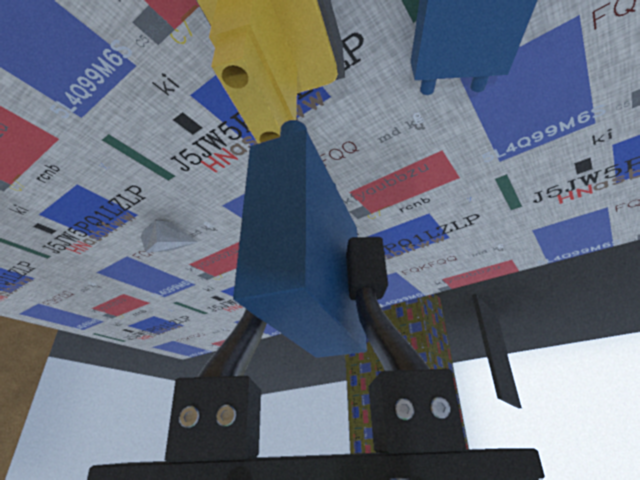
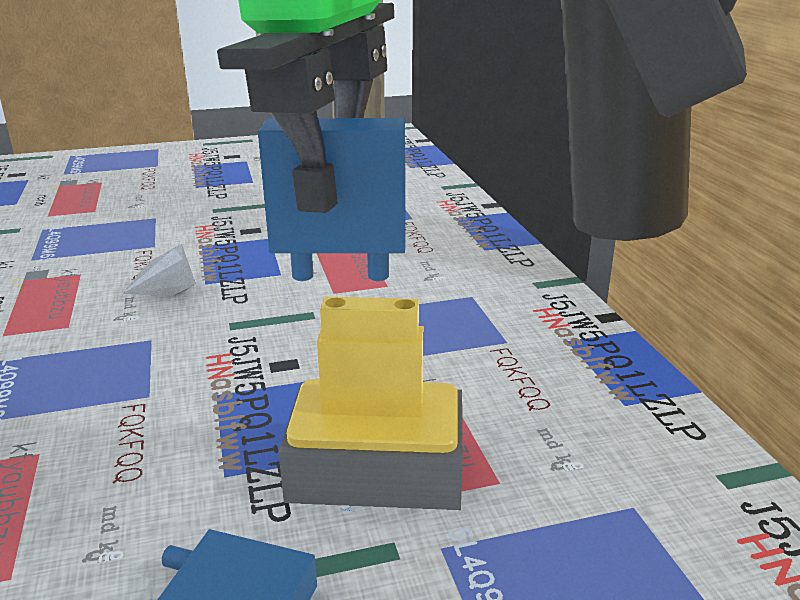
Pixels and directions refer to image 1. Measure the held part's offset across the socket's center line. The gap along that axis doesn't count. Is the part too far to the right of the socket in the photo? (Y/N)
Y

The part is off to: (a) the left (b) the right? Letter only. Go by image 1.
b

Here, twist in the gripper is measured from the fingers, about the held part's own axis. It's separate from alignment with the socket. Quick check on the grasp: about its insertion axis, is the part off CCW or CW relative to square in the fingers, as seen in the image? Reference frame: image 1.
CCW

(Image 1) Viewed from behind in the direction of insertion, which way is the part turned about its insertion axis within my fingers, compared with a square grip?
Anticlockwise

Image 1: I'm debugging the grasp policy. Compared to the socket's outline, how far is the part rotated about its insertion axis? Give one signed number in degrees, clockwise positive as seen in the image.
-3°

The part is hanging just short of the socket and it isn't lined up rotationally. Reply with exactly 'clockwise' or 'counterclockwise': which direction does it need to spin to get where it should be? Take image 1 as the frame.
clockwise

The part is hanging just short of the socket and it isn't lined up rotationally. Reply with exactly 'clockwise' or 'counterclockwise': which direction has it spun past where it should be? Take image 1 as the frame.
counterclockwise
